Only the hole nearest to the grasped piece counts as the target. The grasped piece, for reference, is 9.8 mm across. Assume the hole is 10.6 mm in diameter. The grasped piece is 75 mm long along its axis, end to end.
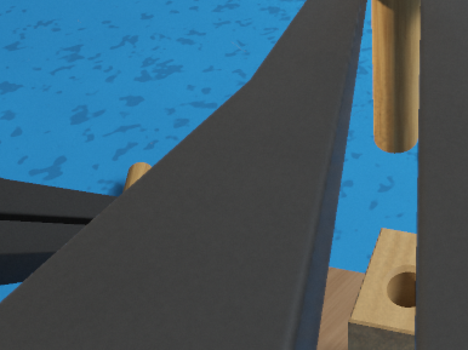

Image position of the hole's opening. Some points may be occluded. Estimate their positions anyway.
(408, 285)
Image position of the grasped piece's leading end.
(396, 136)
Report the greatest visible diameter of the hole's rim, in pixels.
43
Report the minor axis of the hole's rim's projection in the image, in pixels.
35
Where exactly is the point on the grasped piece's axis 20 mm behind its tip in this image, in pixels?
(396, 65)
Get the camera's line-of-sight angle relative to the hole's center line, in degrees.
43
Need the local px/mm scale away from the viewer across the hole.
3.4
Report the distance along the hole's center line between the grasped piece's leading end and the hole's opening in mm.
46.9 mm
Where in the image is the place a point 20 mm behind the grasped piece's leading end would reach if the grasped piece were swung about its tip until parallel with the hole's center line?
(397, 57)
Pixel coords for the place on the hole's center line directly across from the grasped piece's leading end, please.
(412, 124)
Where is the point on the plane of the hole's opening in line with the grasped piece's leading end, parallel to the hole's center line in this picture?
(393, 300)
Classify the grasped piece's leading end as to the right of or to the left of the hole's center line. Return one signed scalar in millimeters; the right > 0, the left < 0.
-3.6
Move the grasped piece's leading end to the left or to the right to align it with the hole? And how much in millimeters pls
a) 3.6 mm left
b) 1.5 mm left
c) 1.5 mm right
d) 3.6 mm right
d
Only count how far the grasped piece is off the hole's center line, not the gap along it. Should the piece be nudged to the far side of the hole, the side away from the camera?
Yes
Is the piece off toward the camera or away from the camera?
toward the camera
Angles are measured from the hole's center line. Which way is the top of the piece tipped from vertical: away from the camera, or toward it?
toward
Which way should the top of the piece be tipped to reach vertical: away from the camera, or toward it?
away
